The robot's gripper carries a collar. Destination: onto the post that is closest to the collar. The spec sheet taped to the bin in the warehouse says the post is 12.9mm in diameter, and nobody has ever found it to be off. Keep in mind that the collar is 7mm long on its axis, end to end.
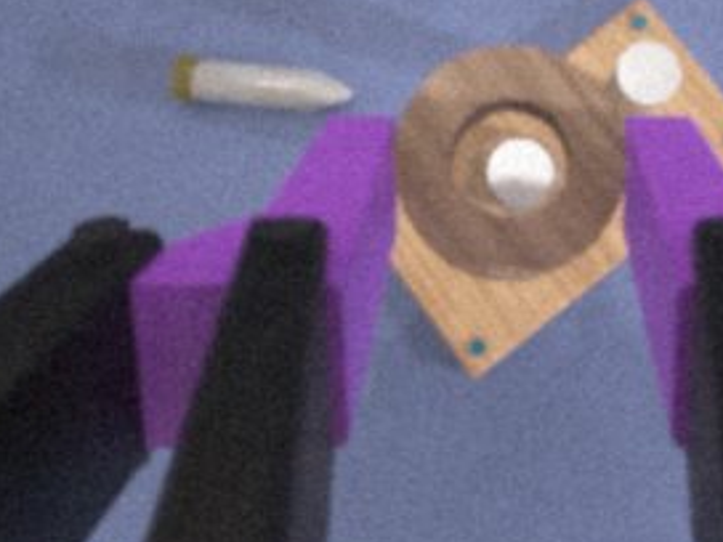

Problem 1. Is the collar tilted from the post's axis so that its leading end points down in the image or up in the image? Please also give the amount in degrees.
down, 7 degrees

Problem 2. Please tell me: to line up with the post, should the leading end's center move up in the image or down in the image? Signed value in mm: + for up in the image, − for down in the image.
5

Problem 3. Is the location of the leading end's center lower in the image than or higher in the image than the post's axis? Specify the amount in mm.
lower, 5 mm

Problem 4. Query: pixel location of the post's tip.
(520, 172)

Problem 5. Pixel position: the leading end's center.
(509, 167)

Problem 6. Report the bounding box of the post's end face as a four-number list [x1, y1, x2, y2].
[488, 140, 552, 204]

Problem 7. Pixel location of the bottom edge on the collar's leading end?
(509, 282)

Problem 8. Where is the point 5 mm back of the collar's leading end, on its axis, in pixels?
(510, 159)

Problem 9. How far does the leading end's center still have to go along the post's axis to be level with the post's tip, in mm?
Unclear from nearly end-on: probably 76 to 98 mm. A look from the side would settle it.

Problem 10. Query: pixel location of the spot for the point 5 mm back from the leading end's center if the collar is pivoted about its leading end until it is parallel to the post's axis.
(509, 164)

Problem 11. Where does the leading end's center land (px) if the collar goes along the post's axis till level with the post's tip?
(509, 195)

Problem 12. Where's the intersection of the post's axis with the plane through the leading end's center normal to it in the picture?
(527, 128)

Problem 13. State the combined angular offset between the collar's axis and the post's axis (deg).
7 degrees
